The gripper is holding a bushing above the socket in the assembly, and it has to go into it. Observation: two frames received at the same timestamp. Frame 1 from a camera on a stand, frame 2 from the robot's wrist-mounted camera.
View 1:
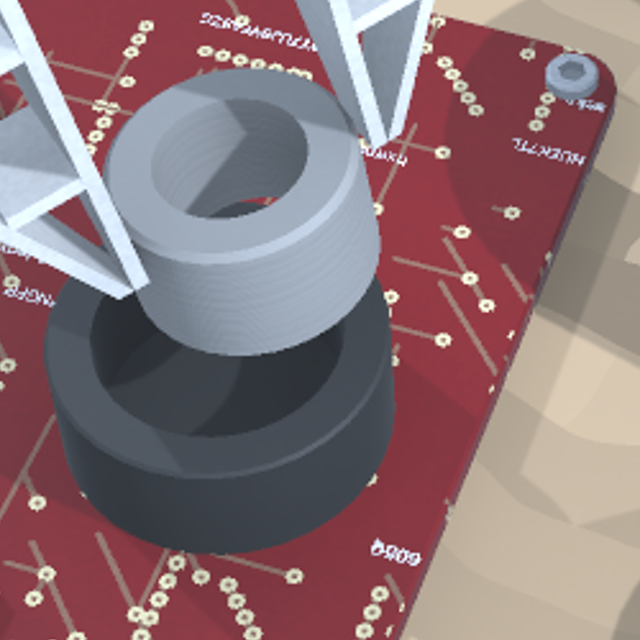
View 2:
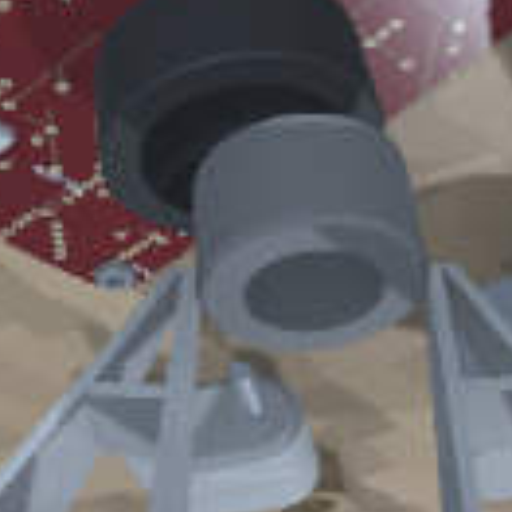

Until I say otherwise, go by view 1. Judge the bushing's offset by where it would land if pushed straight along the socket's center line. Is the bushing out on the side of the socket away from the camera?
Yes
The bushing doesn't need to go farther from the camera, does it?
No, it doesn't.
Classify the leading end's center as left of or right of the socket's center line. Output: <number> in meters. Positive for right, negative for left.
0.0048
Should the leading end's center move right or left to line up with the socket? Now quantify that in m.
0.0048 m left
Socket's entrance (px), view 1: (218, 332)
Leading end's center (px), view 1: (257, 255)
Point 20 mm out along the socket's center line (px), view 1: (200, 207)
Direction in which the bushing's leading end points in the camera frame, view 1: [0.06, 0.64, 0.76]
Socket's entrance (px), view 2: (244, 155)
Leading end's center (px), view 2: (301, 188)
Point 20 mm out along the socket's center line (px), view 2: (269, 293)
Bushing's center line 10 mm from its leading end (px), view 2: (309, 256)
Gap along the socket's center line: 0.0073 m
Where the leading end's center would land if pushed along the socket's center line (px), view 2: (291, 141)
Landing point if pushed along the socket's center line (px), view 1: (262, 299)
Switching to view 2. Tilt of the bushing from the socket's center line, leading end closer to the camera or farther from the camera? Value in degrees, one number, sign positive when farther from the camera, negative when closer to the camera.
4.1
